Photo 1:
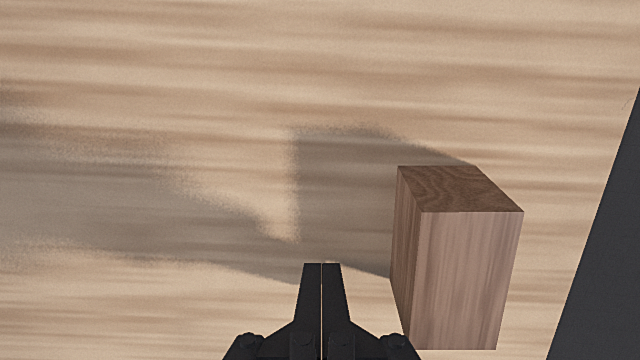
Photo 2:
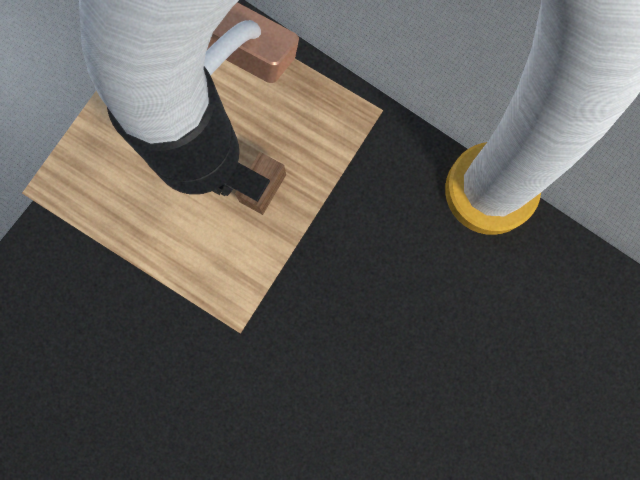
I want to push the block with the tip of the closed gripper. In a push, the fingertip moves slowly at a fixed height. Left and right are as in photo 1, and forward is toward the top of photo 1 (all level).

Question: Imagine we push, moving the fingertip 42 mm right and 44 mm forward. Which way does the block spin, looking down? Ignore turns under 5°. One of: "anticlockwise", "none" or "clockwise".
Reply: clockwise
